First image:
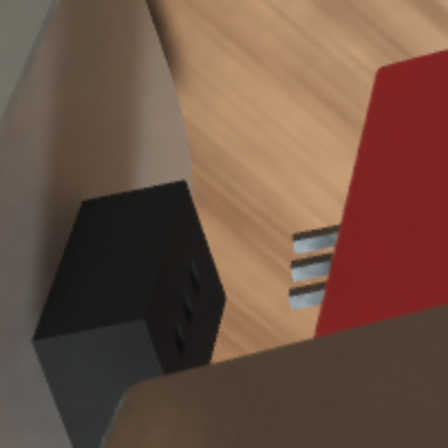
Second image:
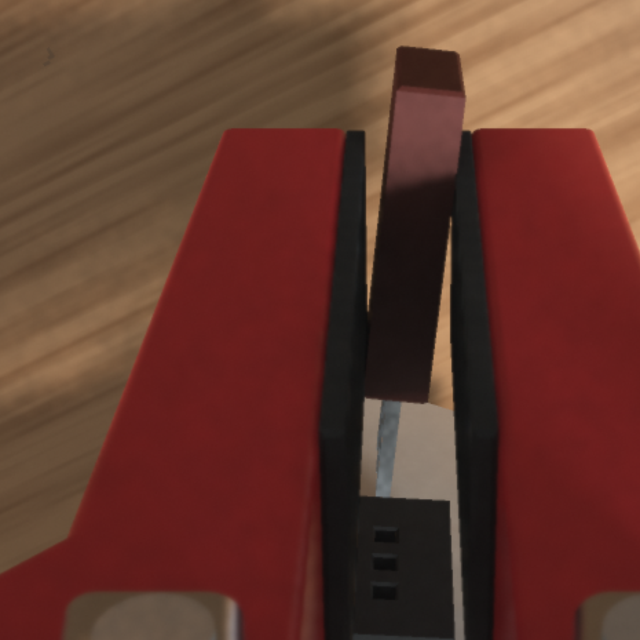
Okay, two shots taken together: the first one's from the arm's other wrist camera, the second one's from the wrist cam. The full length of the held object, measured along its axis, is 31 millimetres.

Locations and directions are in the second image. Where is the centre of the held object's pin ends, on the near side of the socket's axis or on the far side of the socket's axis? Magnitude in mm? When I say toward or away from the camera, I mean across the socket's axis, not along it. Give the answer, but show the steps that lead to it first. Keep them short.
The second image: tip at (383, 469), socket at (384, 561)
The first image: tip at (292, 271), socket at (187, 308)
Let g be the gap along the axis, d the offset away from the second image's camera, and s the offset to the right in the second image
s ≈ -0.6 mm
In the second image it looks 6.6 mm out along the axis: 0.81 g + 0.59 d = 6.6
In the first image it looks -1.0 mm across the axis (down is positive): -0.5 d + 0.87 s = -1.0
Solving: g = 7.5 mm, d = 1.0 mm
Final answer: 1.0 mm to the far side
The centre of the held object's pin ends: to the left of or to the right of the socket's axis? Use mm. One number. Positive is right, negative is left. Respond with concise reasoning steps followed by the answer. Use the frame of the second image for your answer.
Tip at (383, 469), socket at (384, 561)
Gap along the axis ≈ 7.4 mm
Pushed straight in, it lands at (377, 553)
Its miss has a component of 8.0 px left
Scale that way ≈ 13.25 px/mm
Offset = 8.0 / 13.25 = 0.6 mm
Final answer: -0.6
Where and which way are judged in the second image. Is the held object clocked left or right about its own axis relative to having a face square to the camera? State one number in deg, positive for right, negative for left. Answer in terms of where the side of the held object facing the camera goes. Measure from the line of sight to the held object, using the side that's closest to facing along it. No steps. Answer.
+3
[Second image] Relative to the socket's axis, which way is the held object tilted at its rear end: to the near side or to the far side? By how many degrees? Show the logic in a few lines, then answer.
If it were straight, the held object would be seen about 57° from end-on
It's seen about 62° from end-on
Its rear end leans 62 - 57 = 5° to the far side, so its tip points to the near side
Final answer: 5° to the far side
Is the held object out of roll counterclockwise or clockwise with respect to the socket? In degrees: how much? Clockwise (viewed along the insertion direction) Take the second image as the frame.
0°
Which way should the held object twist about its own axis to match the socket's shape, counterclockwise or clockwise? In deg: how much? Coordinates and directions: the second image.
0°
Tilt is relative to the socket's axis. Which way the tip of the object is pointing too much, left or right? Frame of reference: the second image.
It points too much to the left.
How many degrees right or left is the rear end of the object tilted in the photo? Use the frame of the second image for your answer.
3° right.
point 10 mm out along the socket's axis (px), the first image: (329, 279)
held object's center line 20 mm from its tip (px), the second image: (412, 215)
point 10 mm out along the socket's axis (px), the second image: (392, 448)
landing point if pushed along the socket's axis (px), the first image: (187, 292)
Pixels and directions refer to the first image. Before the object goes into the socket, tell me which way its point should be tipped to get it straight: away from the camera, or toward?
Away
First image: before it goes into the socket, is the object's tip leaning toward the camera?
yes
